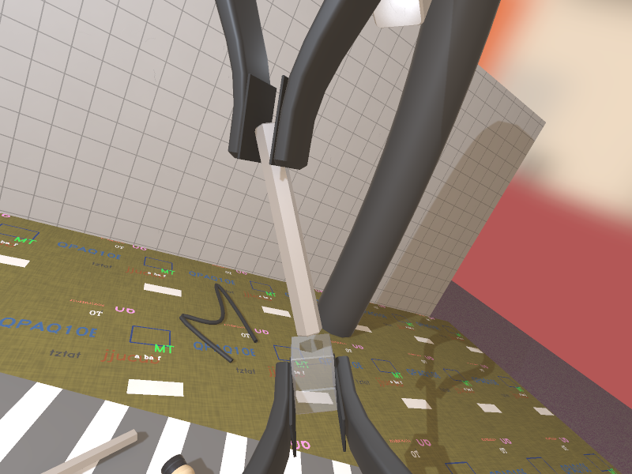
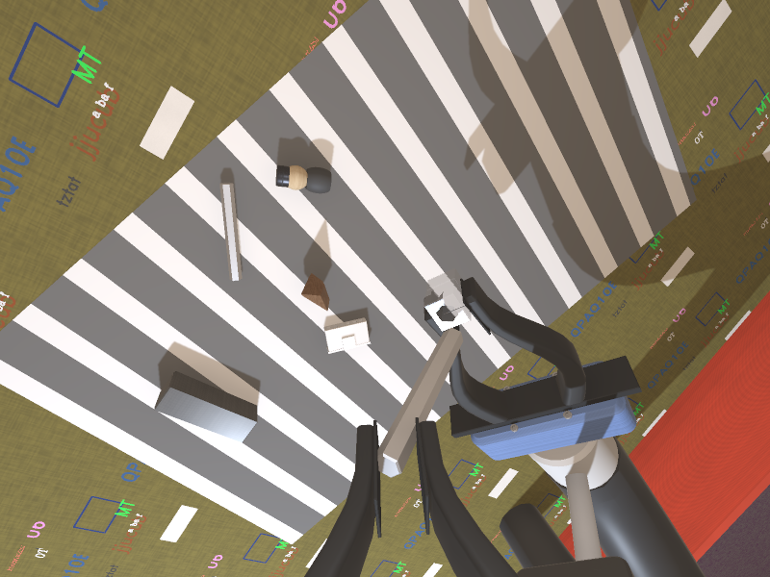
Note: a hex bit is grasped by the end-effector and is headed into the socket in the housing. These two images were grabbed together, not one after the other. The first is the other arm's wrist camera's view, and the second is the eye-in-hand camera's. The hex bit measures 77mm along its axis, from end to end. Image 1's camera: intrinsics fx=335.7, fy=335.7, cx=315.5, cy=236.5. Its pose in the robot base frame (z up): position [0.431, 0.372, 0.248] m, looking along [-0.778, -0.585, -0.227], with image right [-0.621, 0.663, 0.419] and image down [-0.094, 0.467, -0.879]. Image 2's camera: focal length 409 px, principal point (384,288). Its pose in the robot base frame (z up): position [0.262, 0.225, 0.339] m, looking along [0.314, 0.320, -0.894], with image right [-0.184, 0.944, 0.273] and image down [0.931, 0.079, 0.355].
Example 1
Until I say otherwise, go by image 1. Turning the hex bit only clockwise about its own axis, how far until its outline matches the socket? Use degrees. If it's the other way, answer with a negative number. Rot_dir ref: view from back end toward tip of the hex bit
-14

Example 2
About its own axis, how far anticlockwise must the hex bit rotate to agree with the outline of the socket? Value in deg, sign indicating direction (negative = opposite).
14

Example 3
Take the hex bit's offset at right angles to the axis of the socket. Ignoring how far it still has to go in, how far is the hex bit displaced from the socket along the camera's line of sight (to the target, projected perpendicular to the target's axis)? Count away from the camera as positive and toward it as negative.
-6.8 mm

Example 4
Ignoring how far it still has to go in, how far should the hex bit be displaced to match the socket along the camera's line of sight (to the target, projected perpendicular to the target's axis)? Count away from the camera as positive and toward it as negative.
+6.8 mm

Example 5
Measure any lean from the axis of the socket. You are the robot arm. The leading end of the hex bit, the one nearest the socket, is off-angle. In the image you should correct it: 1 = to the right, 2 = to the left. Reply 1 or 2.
2

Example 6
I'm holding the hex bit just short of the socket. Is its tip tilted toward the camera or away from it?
Toward the camera.

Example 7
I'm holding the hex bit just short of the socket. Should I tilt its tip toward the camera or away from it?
Away from the camera.
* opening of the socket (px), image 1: (311,345)
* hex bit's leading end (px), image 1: (310,333)
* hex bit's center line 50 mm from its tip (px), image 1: (282,198)
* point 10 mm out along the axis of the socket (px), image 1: (309,321)
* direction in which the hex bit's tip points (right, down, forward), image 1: [0.21, 0.98, -0.02]
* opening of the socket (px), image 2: (447,313)
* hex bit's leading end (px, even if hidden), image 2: (453,336)
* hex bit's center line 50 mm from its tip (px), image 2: (416,407)
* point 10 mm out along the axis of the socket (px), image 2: (446,327)
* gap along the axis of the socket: 8.7 mm
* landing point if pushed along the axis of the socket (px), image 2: (454,324)
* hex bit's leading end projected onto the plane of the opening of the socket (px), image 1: (311,354)
